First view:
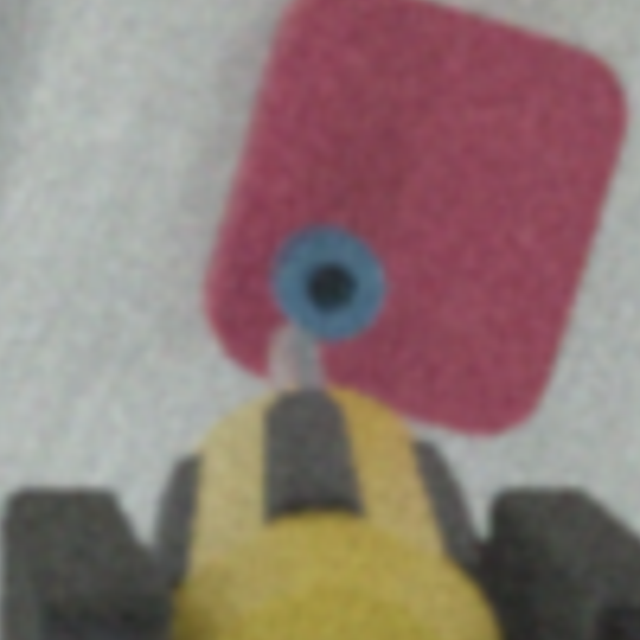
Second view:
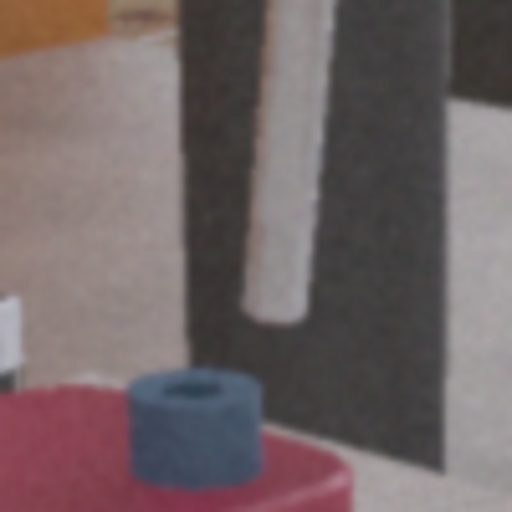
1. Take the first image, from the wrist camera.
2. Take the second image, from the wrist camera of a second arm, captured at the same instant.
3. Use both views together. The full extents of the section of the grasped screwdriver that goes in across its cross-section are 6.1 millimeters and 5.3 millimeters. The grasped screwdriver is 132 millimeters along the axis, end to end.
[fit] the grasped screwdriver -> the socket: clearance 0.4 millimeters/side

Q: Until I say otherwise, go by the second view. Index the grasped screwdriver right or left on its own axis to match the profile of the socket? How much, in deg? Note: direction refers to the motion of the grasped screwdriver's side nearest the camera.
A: Can't tell exactly from this view: somewhere between 18 degrees left and 12 degrees right. A closer look or another angle would help.
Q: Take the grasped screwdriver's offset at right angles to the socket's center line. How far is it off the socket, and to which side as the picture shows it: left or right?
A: 8.0 mm to the right
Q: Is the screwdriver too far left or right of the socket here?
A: right
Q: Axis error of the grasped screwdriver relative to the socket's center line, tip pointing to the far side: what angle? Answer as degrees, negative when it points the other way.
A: 6
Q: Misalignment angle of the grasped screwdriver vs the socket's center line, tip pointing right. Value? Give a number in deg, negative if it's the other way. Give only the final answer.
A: -5
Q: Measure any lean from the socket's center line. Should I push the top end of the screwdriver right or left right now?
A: Left
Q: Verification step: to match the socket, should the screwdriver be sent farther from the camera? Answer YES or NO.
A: NO
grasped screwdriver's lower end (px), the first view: [292, 347]
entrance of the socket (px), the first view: [332, 287]
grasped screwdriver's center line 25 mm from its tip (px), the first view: [296, 385]
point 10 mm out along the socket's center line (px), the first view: [346, 303]
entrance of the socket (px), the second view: [193, 388]
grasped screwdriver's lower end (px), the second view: [274, 315]
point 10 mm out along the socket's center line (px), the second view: [191, 288]
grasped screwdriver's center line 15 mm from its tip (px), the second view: [286, 168]
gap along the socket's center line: 6.7 mm
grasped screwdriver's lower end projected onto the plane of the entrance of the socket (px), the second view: [275, 381]
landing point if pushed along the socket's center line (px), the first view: [284, 336]
